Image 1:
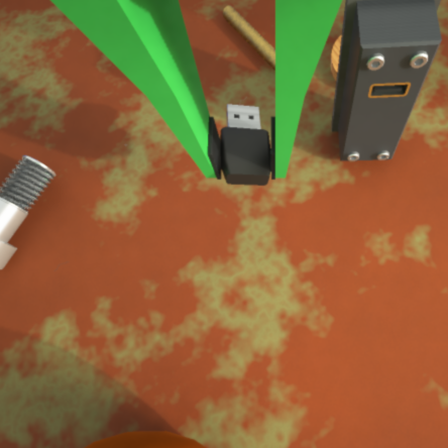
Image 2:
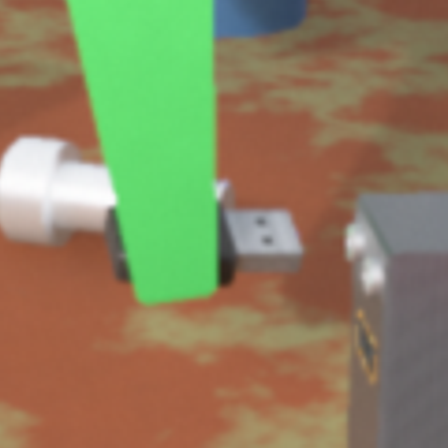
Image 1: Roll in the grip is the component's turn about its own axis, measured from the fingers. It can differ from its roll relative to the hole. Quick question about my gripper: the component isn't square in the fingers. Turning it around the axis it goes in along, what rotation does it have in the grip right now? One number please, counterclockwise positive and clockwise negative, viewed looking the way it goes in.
-12°
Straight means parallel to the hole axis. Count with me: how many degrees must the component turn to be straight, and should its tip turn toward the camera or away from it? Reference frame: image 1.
3 degrees, toward the camera.
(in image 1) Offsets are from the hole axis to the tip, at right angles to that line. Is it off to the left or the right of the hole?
left
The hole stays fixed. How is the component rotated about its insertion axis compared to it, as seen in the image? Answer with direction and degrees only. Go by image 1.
clockwise 16 degrees
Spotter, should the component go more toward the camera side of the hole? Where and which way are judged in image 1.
Yes
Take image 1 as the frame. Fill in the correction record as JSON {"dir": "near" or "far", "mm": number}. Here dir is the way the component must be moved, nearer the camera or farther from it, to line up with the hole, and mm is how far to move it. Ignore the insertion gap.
{"dir": "near", "mm": 0.9}
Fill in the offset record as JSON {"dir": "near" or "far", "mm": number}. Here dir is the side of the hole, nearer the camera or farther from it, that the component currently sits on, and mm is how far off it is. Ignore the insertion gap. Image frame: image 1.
{"dir": "far", "mm": 0.9}
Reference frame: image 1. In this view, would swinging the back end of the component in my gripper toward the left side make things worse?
No
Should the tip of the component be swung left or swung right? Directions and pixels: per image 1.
It should be swung right.
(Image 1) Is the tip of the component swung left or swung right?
It's swung left.
